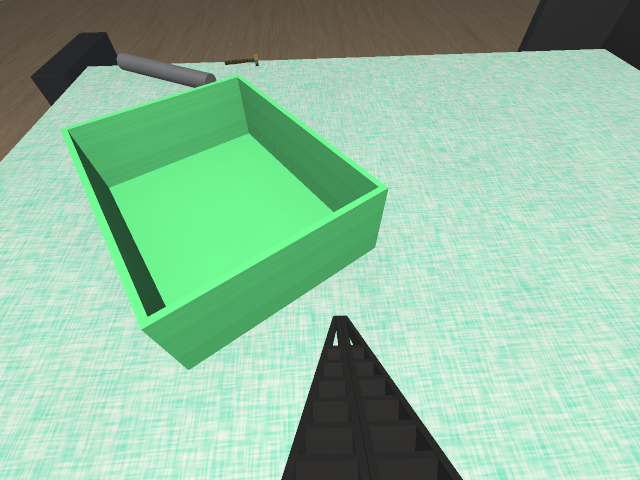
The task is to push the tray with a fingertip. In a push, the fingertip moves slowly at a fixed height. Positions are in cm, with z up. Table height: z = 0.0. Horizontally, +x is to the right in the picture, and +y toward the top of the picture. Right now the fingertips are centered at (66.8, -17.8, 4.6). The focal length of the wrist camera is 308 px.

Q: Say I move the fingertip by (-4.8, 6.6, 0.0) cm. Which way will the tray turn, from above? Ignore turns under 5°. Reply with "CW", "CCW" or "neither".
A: neither
